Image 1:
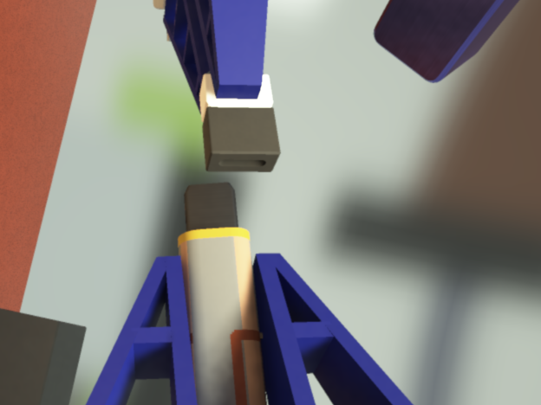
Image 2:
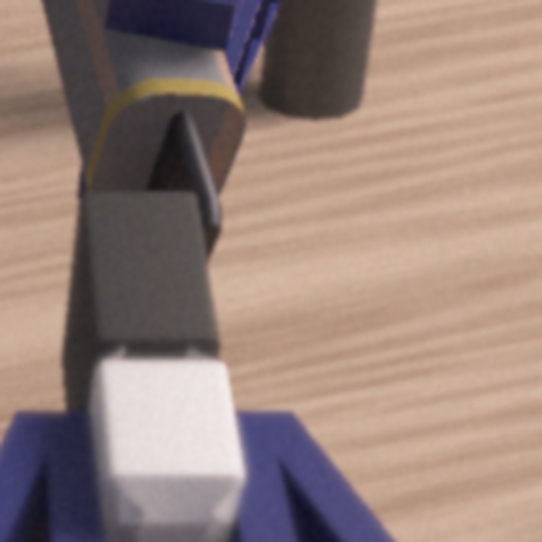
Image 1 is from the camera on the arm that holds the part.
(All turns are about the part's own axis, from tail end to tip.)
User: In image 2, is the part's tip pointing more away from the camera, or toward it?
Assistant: toward

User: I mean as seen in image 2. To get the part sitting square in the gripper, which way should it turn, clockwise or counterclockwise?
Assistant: counterclockwise

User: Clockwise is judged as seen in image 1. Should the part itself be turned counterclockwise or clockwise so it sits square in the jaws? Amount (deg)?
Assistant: 6° clockwise

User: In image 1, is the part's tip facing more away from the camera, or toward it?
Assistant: away
